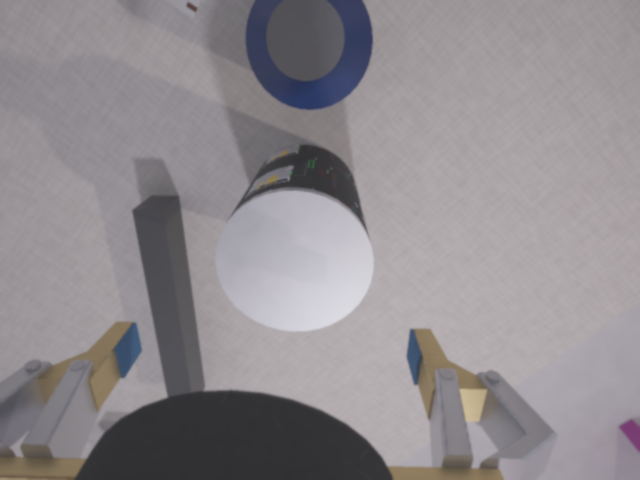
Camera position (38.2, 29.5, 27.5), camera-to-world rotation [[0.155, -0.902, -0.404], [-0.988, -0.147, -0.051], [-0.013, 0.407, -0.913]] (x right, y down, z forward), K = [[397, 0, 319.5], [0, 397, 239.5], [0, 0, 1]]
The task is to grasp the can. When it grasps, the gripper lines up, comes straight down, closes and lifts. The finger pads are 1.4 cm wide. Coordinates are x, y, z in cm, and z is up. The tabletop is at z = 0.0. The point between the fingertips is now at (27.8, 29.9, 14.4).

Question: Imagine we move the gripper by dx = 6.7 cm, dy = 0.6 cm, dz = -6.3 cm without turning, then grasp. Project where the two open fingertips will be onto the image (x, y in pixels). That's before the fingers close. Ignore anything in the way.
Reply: (179, 141) and (405, 146)

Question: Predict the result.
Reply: The fingers miss it, and close on air.

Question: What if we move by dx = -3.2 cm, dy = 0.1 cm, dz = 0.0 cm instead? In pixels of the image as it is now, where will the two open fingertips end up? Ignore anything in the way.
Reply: (139, 394) and (388, 400)

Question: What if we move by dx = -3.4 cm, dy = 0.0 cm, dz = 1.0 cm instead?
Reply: (132, 416) and (392, 423)

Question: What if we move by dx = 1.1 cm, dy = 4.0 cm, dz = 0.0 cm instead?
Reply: (34, 299) and (314, 306)

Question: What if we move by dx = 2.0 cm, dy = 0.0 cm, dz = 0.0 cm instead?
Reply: (138, 295) and (420, 301)

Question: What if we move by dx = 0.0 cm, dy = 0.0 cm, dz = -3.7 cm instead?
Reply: (171, 289) and (393, 294)

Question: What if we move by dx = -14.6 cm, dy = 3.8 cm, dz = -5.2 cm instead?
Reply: (122, 454) and (284, 458)

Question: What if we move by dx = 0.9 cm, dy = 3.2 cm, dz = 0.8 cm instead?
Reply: (42, 319) and (332, 326)

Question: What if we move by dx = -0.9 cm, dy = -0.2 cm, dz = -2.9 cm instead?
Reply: (171, 314) and (397, 319)
